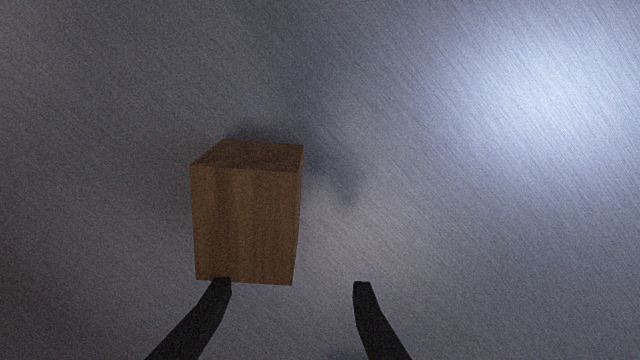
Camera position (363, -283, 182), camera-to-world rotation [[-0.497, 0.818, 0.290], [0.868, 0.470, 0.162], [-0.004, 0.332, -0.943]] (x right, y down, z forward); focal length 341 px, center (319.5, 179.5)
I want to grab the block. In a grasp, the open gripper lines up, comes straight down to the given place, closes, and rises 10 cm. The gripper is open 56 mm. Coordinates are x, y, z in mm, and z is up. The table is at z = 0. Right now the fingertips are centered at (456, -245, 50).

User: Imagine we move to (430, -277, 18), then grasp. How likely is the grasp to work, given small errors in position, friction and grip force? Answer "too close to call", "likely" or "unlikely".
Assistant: too close to call
